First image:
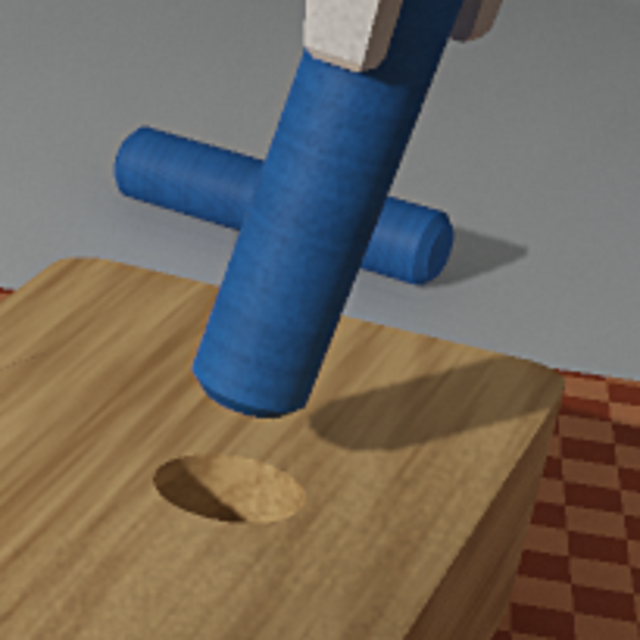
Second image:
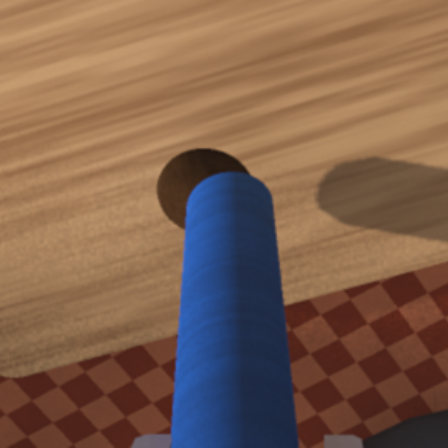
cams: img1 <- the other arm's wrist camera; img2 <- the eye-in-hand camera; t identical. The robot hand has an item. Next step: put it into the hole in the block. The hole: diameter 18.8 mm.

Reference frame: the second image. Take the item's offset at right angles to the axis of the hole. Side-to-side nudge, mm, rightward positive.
-5 mm
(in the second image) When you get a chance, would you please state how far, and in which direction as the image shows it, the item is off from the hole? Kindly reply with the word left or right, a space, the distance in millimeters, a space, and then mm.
right 5 mm
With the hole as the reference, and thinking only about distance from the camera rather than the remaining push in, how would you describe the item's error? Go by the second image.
Closer to the camera than the target
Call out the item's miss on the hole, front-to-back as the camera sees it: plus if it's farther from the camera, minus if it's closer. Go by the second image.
-5 mm
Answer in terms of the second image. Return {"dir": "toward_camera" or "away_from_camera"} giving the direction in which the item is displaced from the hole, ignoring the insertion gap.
{"dir": "toward_camera"}
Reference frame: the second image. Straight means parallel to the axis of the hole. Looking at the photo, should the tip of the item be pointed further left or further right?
It should be pointed further right.
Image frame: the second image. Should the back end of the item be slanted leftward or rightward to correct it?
It should be slanted leftward.
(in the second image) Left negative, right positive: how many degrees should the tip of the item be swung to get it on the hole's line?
10°
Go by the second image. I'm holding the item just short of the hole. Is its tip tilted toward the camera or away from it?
Toward the camera.
